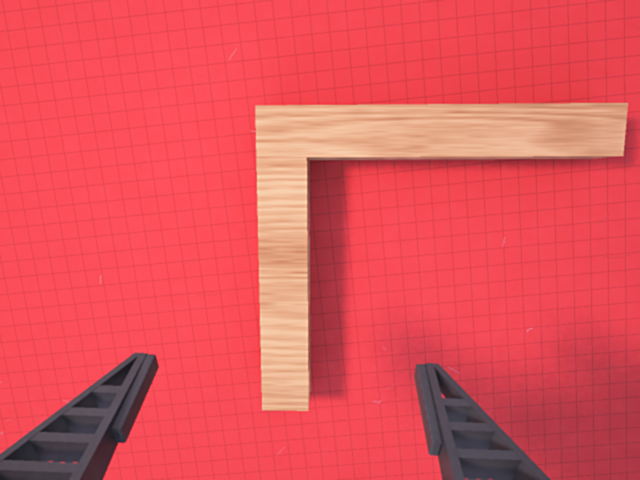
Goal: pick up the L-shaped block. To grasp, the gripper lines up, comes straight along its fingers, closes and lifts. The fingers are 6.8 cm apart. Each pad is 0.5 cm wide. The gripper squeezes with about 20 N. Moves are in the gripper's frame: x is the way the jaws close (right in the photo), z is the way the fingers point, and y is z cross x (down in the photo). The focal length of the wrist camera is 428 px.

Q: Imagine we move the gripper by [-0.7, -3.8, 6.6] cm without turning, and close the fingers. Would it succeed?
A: No
